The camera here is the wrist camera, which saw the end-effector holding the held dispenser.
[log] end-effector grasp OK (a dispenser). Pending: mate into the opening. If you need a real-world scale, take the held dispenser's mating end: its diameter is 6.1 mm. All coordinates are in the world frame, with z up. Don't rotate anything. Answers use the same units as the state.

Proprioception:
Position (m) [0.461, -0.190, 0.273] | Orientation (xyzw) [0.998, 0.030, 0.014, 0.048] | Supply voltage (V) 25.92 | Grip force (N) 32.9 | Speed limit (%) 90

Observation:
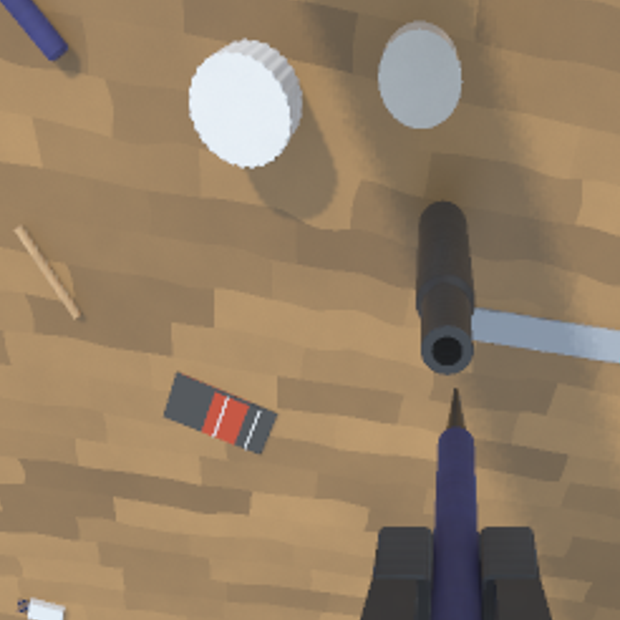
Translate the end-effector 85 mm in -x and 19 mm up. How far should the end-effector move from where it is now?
[-0.085, 0.000, 0.019]

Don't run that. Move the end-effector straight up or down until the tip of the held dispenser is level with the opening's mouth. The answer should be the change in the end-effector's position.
[0.000, 0.000, -0.025]
